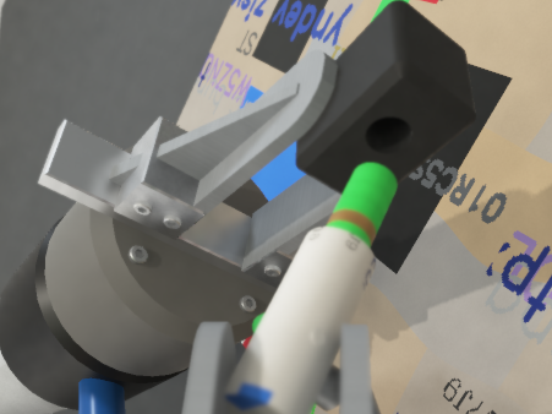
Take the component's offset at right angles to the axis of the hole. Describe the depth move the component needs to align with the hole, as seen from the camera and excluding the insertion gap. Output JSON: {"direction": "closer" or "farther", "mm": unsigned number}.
{"direction": "farther", "mm": 5.6}

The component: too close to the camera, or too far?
Too close

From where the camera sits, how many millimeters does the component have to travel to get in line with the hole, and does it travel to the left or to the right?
2.6 mm, to the right

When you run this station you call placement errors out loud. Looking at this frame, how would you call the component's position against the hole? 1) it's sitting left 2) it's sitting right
1

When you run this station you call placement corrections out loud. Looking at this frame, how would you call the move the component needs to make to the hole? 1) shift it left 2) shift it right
2

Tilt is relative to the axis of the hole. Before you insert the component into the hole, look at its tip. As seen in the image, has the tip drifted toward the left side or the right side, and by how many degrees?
The right side, 21 degrees

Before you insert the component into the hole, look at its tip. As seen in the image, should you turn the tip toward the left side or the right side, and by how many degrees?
The left side, 21 degrees

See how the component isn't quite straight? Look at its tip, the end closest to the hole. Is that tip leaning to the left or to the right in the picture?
Right
